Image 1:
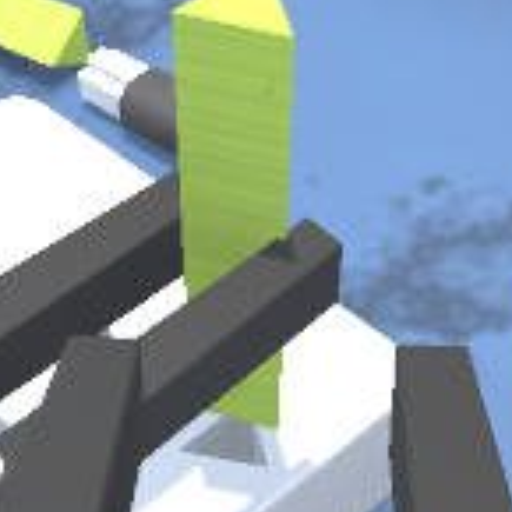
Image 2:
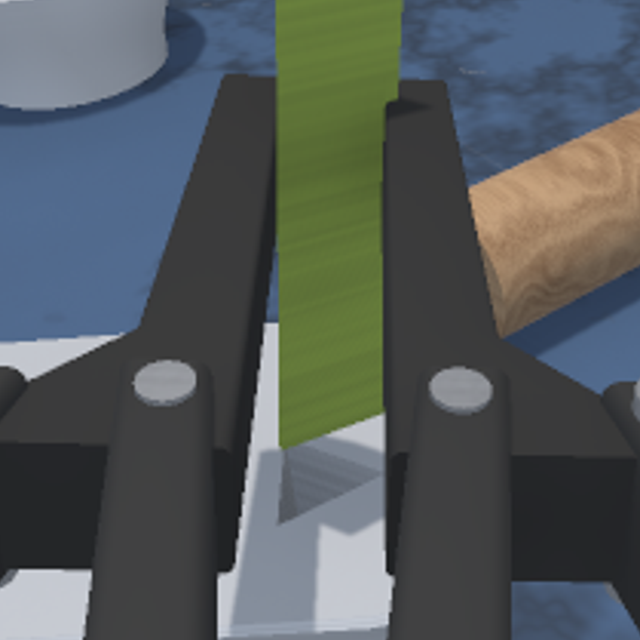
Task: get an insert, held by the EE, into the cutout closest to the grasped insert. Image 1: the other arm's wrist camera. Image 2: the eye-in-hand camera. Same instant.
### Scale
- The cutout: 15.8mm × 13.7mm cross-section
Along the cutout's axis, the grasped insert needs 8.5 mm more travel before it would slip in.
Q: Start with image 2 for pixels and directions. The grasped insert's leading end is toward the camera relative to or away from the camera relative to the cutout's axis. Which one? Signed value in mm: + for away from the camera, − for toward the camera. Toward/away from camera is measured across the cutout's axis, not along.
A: +2.5

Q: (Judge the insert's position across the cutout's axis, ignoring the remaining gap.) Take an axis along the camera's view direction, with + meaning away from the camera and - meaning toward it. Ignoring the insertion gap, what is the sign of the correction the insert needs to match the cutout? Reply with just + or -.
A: -

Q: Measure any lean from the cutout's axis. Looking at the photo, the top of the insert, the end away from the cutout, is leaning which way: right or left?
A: right

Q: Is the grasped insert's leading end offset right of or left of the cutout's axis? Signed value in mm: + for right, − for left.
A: +1.3
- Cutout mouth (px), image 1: (231, 438)
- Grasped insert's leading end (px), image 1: (242, 399)
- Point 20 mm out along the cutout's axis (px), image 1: (219, 356)
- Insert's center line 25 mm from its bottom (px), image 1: (242, 300)
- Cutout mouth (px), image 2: (316, 478)
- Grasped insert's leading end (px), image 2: (316, 413)
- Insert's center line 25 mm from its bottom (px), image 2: (318, 249)
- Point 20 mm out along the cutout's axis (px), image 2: (297, 355)
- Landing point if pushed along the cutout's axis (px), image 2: (324, 463)
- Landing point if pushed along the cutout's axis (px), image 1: (246, 432)
